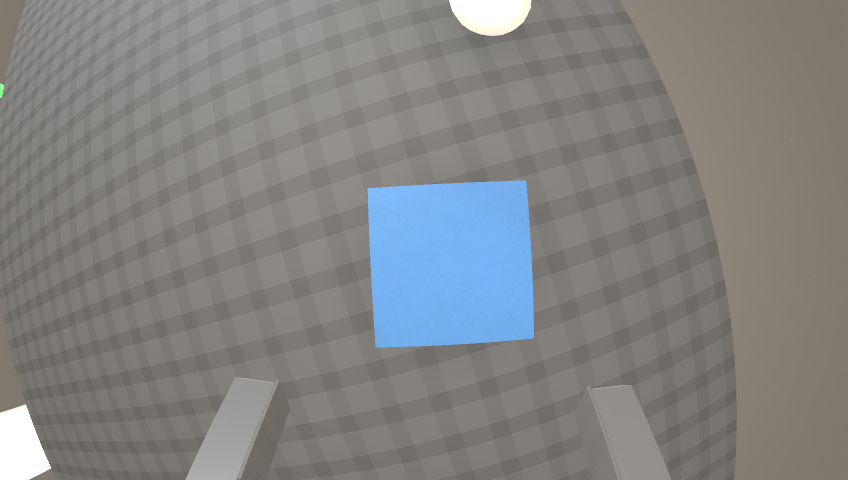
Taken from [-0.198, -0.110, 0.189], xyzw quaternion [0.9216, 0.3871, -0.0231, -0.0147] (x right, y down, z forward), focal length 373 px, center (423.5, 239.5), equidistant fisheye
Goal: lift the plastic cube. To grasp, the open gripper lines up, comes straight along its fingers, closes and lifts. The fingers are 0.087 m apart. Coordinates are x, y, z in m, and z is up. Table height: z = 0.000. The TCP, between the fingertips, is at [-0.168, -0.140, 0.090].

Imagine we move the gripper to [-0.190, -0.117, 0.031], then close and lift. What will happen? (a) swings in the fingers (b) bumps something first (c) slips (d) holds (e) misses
d

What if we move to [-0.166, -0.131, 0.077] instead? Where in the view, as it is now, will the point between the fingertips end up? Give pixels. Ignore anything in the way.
[458, 375]

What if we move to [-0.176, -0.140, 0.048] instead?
[419, 350]
